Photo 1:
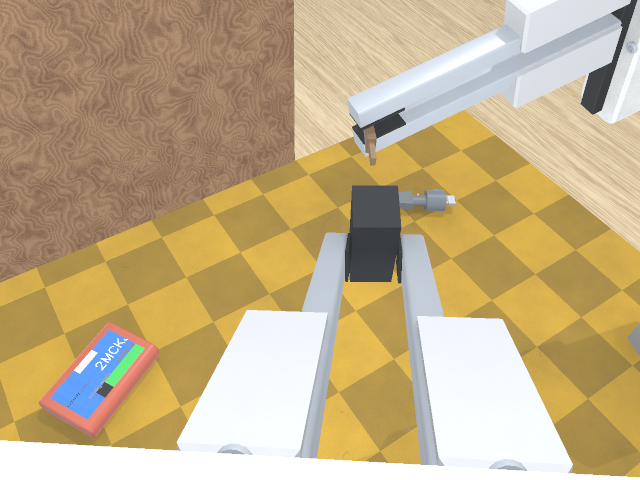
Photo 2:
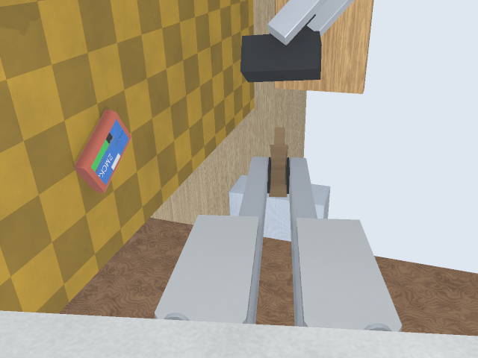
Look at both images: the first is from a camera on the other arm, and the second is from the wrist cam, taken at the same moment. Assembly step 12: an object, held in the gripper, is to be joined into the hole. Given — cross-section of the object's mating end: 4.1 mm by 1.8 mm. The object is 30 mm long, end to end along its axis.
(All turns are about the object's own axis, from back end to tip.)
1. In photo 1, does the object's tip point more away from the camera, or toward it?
Toward
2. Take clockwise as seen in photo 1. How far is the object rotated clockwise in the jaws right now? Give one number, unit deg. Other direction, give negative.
+10.9
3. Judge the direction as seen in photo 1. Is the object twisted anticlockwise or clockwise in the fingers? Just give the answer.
Clockwise
